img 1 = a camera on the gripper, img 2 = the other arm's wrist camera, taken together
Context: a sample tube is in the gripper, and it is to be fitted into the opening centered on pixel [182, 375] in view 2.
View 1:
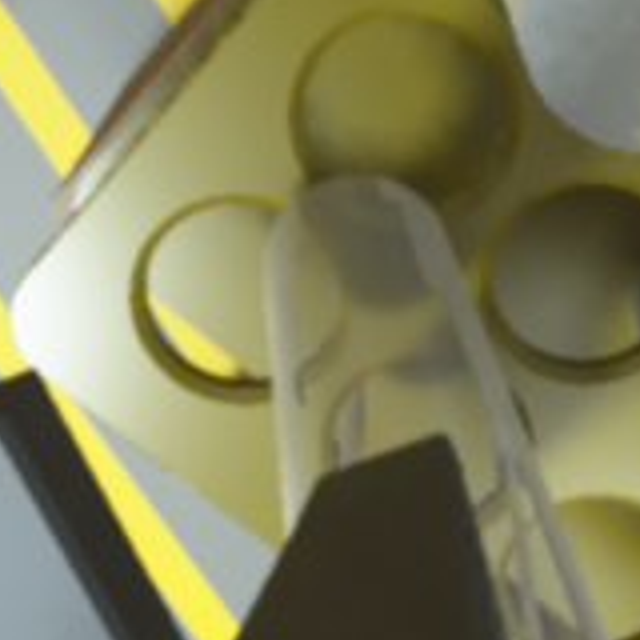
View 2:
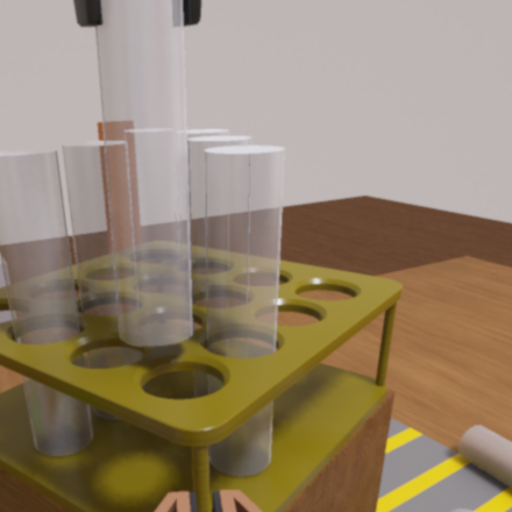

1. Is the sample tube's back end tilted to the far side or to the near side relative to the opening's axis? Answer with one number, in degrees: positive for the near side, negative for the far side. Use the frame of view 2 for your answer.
-6
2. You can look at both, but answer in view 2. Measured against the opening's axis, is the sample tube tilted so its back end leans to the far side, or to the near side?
far side
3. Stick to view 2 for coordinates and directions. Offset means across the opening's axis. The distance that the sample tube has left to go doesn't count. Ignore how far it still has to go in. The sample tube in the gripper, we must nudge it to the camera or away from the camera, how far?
To the camera, 17.4 mm.
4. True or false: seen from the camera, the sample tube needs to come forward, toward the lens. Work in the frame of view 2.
True
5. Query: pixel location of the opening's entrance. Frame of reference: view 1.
(242, 302)
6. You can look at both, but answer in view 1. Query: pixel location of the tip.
(356, 264)
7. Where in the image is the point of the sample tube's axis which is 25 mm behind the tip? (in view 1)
(371, 325)
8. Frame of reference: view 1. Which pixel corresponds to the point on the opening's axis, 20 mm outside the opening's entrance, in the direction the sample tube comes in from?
(230, 352)
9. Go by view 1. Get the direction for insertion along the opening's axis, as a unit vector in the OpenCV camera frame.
[-0.05, -0.41, 0.91]
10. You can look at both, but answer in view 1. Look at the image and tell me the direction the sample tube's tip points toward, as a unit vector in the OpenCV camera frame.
[-0.14, -0.41, 0.90]
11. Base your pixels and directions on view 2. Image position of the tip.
(156, 336)
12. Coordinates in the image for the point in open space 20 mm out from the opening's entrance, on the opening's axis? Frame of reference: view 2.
(180, 321)
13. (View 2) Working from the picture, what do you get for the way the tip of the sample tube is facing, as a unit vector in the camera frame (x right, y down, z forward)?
[0.03, 0.94, 0.35]
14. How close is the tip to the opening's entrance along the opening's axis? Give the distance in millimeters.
7.4 mm
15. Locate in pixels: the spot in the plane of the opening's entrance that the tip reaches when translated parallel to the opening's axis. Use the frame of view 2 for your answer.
(157, 354)
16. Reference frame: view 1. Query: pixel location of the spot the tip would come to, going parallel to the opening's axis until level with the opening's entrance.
(357, 247)
